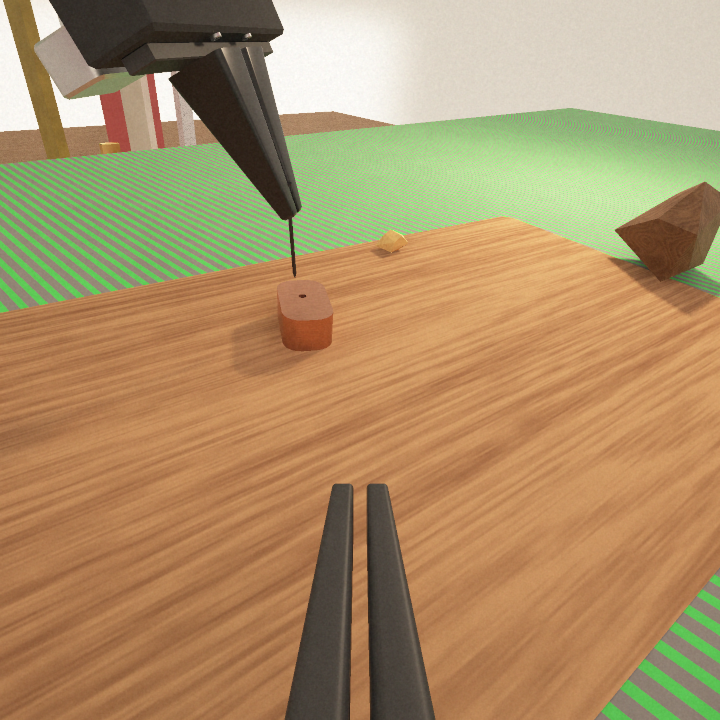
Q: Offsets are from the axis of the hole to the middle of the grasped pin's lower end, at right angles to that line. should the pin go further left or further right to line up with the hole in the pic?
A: further right
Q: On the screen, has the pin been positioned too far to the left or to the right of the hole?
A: It has been positioned too far to the left.
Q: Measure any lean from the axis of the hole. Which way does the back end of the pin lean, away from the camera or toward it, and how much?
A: Toward the camera, 3 degrees.
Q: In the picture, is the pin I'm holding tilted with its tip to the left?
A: No
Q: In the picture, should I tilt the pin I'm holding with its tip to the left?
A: Yes
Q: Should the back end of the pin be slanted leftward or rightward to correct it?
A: It should be slanted rightward.
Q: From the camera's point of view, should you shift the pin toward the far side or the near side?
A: The near side
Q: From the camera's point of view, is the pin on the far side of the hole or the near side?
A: The far side
